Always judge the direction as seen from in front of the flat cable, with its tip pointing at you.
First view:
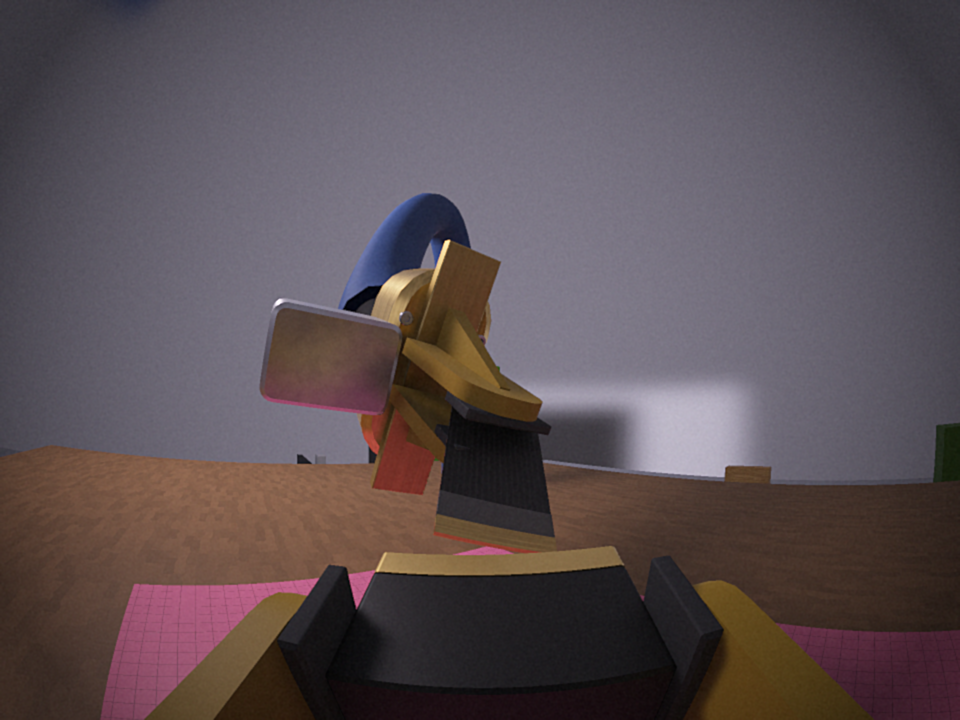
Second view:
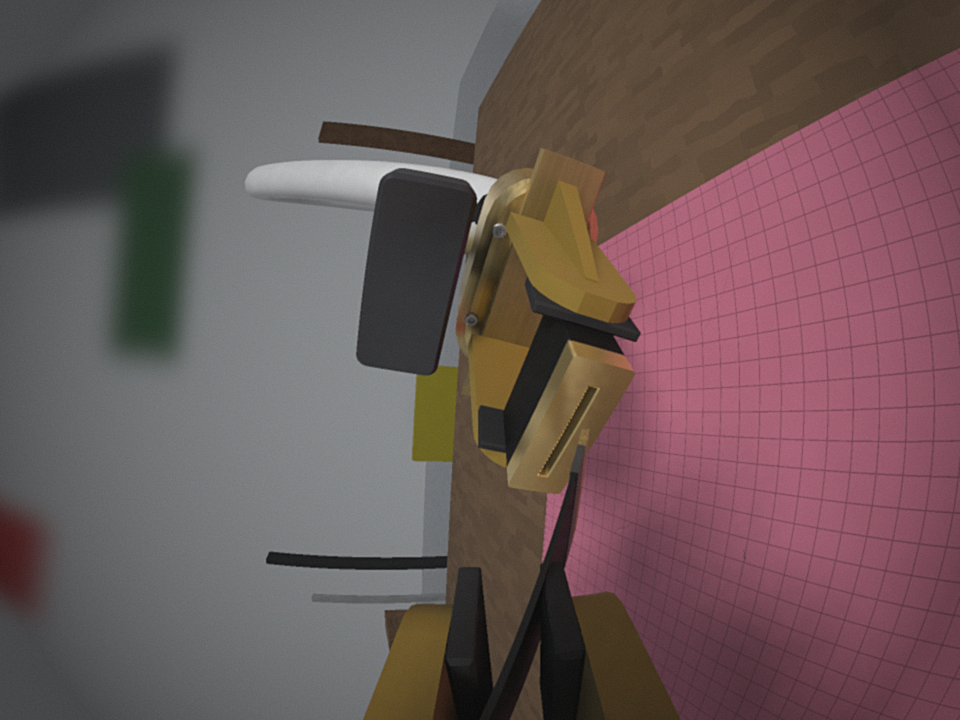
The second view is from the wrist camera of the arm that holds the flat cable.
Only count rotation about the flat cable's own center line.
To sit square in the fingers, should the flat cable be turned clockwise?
Yes
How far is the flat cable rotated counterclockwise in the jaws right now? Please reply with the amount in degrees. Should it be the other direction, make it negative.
2
